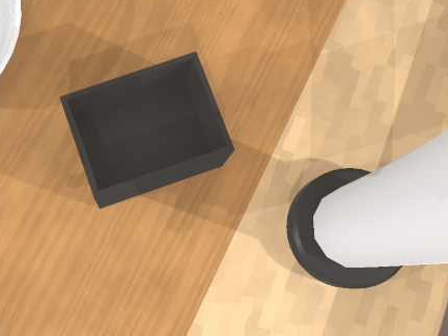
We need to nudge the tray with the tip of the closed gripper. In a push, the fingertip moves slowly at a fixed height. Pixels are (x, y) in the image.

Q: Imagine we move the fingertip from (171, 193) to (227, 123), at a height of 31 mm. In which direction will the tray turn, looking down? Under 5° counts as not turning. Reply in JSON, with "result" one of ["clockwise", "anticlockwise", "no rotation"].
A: {"result": "anticlockwise"}
